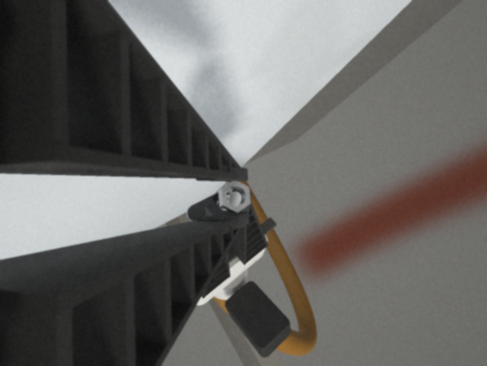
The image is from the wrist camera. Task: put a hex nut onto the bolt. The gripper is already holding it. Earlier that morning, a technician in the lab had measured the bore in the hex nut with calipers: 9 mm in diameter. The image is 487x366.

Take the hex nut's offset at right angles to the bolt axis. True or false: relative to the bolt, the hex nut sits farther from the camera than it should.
False
